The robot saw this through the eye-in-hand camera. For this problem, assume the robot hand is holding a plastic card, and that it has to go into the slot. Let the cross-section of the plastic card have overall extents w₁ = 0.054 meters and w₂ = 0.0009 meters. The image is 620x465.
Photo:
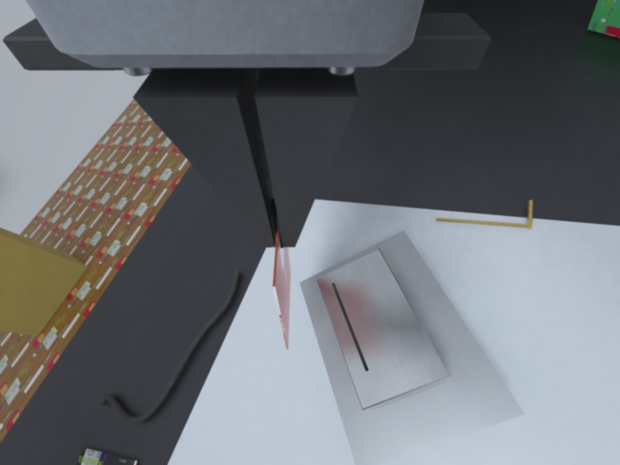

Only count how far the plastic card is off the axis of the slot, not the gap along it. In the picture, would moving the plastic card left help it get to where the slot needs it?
No
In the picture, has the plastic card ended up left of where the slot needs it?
Yes
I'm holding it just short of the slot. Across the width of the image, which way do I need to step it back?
To the right.
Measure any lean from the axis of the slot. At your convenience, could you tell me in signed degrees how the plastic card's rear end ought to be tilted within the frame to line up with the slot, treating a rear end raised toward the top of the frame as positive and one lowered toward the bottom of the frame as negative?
-5°
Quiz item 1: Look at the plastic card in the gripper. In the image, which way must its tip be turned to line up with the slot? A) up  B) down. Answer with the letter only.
A
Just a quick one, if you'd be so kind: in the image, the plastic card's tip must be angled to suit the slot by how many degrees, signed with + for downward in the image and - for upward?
-5°
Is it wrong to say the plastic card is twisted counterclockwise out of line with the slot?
Yes
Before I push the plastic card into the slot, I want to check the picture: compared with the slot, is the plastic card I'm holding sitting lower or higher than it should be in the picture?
higher
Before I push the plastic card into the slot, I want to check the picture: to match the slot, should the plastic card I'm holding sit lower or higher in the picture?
lower
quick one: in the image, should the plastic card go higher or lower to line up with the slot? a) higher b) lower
b
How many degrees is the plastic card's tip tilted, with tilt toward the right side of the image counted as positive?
-24°
